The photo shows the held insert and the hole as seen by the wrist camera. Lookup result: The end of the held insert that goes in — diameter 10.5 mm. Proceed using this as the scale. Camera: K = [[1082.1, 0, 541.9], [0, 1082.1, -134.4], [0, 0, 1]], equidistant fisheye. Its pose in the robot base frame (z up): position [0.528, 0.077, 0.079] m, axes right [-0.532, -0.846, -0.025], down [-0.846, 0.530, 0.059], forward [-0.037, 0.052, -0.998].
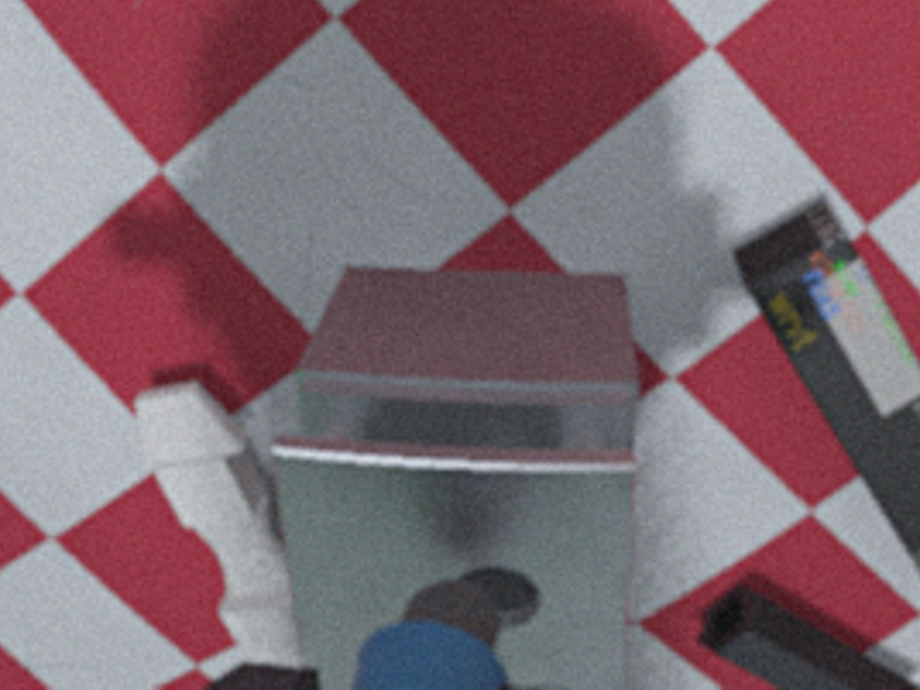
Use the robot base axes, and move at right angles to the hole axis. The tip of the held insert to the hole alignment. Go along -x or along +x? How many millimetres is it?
-x, 5.1 mm
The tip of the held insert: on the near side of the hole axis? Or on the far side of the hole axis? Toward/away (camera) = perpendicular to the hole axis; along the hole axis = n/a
near side
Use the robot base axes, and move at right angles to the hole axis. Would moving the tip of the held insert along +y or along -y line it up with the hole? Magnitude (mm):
-y, 1.0 mm
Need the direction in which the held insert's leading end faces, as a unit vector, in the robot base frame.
[-0.12, -0.05, -0.99]
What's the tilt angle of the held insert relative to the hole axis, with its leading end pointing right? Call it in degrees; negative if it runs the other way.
+7
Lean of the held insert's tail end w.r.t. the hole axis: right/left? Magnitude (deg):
left, 7 deg
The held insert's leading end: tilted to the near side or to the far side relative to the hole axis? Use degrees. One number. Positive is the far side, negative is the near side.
+3
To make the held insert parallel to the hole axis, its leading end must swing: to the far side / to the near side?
near side
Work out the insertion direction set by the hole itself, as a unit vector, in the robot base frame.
[0.00, 0.00, -1.00]
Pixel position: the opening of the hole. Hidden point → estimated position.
(495, 598)
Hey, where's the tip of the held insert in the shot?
(458, 603)
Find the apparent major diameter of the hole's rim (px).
93 px
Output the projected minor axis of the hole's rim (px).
63 px
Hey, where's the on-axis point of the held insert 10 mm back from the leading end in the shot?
(439, 657)
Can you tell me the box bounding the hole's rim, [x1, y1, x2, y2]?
[449, 566, 541, 629]
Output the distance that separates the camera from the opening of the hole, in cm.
13.4 cm
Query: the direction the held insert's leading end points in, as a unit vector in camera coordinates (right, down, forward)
[0.13, 0.01, 0.99]
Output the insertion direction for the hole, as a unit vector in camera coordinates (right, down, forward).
[0.02, -0.06, 1.00]
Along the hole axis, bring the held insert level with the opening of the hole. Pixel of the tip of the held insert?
(462, 574)
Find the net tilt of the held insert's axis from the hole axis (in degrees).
7 deg
